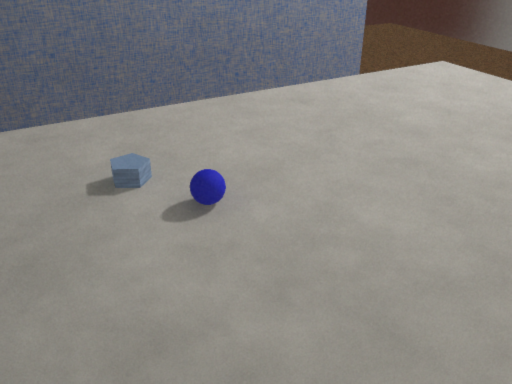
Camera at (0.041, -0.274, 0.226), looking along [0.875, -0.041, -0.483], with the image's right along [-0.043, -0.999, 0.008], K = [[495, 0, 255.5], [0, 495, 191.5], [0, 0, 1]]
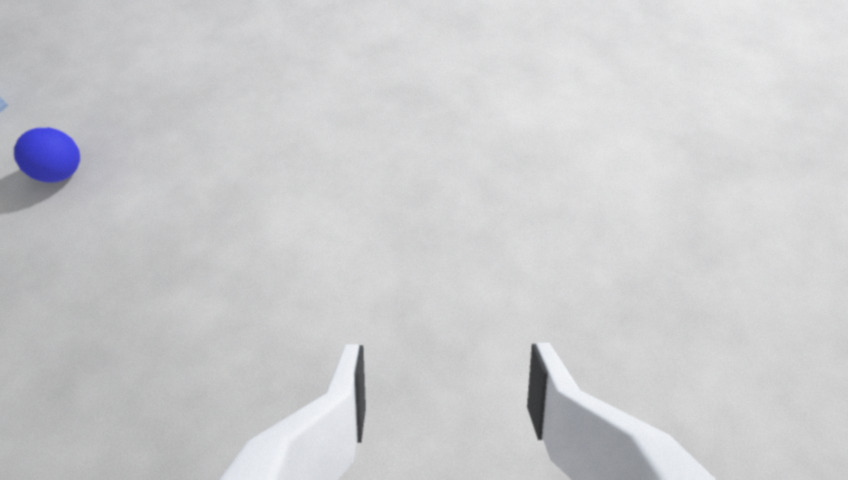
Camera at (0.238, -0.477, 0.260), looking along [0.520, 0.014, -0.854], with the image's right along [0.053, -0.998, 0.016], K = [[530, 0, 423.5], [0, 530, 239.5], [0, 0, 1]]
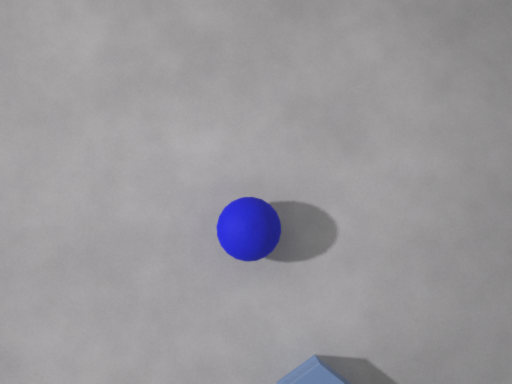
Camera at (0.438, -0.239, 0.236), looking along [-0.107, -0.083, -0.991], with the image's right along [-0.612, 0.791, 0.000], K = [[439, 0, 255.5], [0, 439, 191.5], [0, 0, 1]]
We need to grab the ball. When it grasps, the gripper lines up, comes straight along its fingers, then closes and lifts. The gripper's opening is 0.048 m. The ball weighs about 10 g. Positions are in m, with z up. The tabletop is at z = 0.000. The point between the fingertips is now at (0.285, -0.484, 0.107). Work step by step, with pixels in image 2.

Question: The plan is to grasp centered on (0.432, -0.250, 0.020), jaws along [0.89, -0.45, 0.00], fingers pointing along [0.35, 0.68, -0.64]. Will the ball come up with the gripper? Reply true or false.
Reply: Open fingertips: (9, 177) and (77, 122)
Their height above the table: 0.020 m
Way in: clear.
The fingers overlap it by 0.013 m from their tips.
Width at the pads: 0.030 m
Once gripped, the pads press on it about 20° from head-on.
Weight: about 10 g
Center of mass: (47, 155)
The pads can hold that.
Answer: true
